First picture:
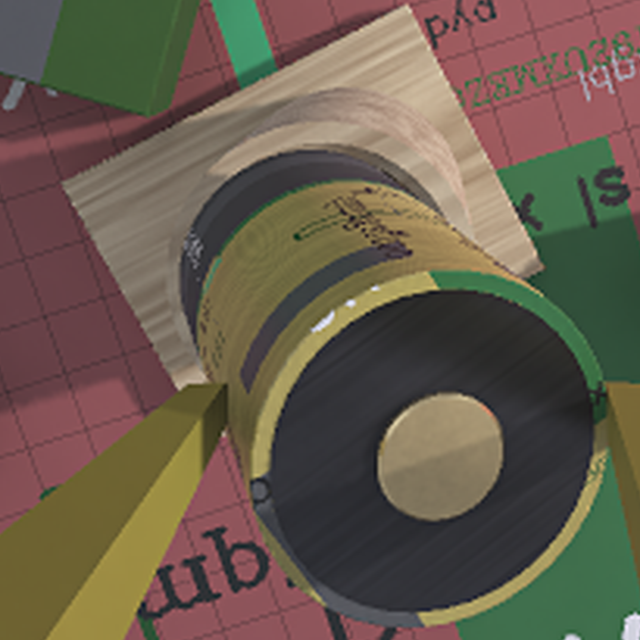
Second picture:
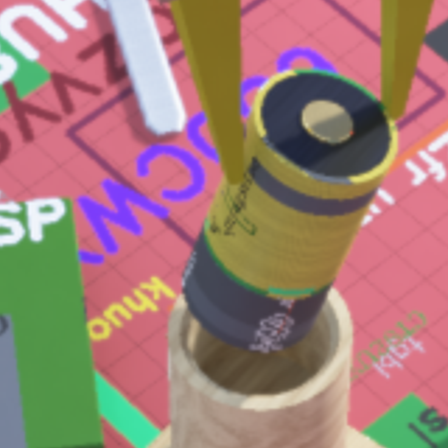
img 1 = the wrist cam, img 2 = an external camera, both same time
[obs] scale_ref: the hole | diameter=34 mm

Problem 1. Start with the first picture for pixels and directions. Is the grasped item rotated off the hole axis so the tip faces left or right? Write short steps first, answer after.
Tip at (306, 271)
50 mm back along its center line: (406, 408)
If it were straight, that would be at (260, 387)
The difference has a component of 144.1 px right
At about 10.64 px/mm, that's 144.1 / 10.64 = 13.5 mm
Its rear end leans asin(13.5 / 50) = 16° that way, so its tip points left
=> Left
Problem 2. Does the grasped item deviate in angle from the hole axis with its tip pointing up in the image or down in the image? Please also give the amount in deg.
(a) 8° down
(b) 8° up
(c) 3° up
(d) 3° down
c
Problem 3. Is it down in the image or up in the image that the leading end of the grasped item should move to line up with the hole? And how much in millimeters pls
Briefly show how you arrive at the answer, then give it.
Tip at (306, 271), hole at (324, 276)
Gap along the axis ≈ 11.4 mm
Pushed straight in, it lands at (313, 254)
Its miss has a component of 22.1 px up in the image
Scale that way ≈ 6.99 px/mm
Offset = 22.1 / 6.99 = 3.2 mm
=> 3.2 mm down
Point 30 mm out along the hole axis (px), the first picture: (305, 332)
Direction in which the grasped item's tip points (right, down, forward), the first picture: [-0.32, -0.15, 0.93]
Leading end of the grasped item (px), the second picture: (249, 296)
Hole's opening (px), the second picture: (259, 332)
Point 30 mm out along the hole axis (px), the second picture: (261, 256)
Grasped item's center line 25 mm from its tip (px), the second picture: (279, 228)
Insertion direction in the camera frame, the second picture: [0.00, 0.53, 0.85]
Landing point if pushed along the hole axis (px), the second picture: (248, 324)
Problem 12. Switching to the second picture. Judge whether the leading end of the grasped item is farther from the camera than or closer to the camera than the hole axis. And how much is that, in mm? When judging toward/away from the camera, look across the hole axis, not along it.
2.2 mm farther
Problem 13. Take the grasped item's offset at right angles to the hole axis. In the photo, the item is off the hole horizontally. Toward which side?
The left side
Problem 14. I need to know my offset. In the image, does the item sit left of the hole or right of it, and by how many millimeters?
Left of it, 2.7 mm
